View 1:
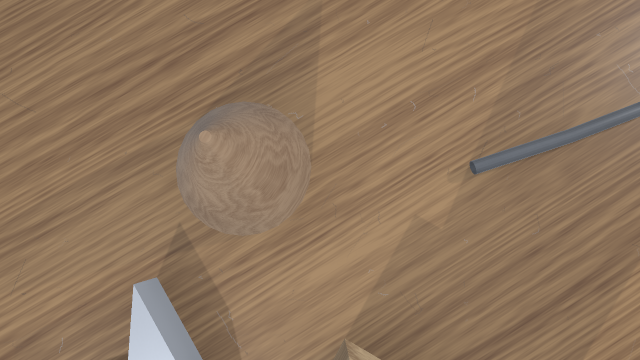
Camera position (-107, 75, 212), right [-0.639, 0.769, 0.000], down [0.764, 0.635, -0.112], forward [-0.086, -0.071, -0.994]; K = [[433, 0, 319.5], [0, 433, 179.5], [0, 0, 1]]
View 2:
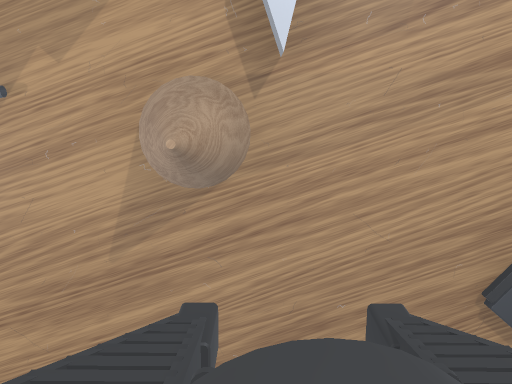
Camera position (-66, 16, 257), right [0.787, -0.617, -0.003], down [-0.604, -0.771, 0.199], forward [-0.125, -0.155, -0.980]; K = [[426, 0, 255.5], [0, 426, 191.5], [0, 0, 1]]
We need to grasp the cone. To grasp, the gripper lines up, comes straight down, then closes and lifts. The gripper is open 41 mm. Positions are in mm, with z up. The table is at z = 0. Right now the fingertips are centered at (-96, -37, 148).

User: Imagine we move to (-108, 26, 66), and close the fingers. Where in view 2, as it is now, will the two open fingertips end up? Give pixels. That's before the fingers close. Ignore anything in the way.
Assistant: (125, 145) and (216, 146)

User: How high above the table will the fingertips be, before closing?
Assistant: 66 mm

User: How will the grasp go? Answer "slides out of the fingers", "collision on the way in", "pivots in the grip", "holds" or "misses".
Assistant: holds

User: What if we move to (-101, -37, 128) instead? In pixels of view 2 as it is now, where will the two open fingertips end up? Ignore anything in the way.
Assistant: (211, 305) and (337, 306)

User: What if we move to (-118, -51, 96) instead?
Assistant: (210, 316) and (310, 317)

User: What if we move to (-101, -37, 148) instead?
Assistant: (204, 336) and (350, 336)
